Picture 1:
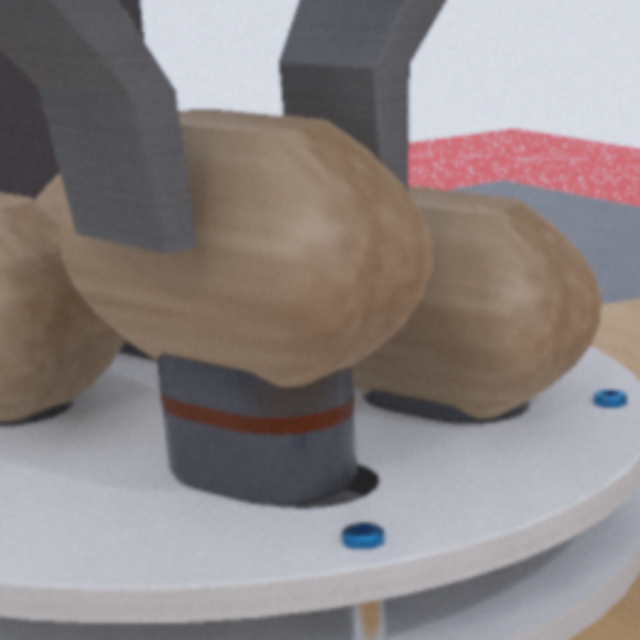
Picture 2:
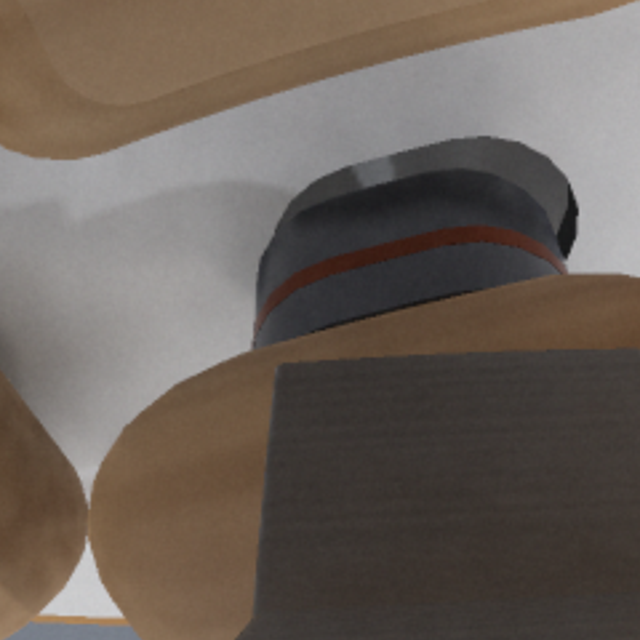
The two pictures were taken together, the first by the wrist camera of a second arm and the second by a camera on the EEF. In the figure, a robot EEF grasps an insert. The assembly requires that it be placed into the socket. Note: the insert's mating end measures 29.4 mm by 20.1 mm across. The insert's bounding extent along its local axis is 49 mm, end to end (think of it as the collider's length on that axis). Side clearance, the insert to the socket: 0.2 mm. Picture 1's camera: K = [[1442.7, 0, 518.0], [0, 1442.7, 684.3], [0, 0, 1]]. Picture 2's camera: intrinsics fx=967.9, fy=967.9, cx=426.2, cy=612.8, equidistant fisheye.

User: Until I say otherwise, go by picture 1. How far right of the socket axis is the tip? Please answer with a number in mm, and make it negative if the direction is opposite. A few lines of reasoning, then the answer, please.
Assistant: Tip at [262, 475], socket at [284, 476]
Gap along the axis ≈ 0.1 mm
Pushed straight in, it lands at [262, 476]
Its miss has a component of 21.6 px left
Scale that way ≈ 6.88 px/mm
Offset = 21.6 / 6.88 = 3.1 mm
Final answer: -3.1
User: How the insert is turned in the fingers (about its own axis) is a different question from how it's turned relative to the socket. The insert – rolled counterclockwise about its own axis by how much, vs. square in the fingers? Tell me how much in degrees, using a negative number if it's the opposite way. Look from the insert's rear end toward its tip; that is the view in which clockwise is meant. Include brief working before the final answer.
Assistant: Across its tip, its midline runs from [192, 457] to [337, 494]
Square in the fingers, that would run from [207, 452] to [322, 500]
So it's rolled about 13° counterclockwise
Final answer: +13
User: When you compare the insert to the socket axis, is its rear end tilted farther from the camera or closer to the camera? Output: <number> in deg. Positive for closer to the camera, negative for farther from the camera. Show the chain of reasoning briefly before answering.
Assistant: Tip at [262, 475]
30 mm back along its center line: [246, 268]
If it were straight, that would be at [246, 268]
The difference has a component of 0.0 px closer to the camera
At about 1.7 px/mm, that's 0.0 / 1.7 = 0.0 mm
Its rear end leans asin(0.0 / 30) = 0° that way
Final answer: 0
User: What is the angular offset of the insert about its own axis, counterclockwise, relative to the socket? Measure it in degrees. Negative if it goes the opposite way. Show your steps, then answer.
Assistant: Across its tip, its midline runs from [192, 457] to [337, 494]
Matched to the socket, that would run from [192, 457] to [337, 494]
So it's rolled about 0°
Final answer: 0
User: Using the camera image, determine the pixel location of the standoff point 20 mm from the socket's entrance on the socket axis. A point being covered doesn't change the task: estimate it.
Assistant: [274, 341]
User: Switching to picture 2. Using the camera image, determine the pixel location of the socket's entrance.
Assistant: [425, 240]
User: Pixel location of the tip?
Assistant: [405, 262]
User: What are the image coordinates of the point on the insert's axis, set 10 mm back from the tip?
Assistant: [414, 326]
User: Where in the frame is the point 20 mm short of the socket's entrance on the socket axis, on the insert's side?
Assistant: [448, 378]
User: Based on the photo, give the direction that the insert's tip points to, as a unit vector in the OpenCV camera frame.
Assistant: [-0.09, -0.83, 0.55]
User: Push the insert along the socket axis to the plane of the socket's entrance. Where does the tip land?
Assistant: [405, 261]
